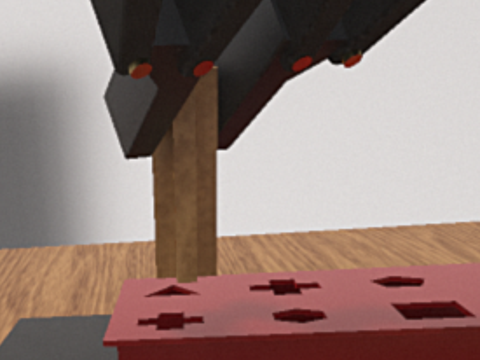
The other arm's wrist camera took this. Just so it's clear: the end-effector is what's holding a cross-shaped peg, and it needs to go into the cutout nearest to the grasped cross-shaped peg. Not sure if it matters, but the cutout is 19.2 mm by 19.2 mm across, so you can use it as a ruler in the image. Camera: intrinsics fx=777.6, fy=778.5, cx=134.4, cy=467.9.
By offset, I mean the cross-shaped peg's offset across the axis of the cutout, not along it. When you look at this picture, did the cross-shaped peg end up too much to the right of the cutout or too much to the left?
right

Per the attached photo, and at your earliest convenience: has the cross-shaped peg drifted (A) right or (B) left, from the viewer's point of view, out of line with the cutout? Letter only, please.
A

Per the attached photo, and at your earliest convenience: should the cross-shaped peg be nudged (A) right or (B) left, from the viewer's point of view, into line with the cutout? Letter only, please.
B

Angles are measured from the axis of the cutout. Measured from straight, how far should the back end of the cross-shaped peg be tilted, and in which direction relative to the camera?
3°, away from the camera

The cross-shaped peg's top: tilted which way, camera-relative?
Toward the camera.

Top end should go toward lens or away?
away
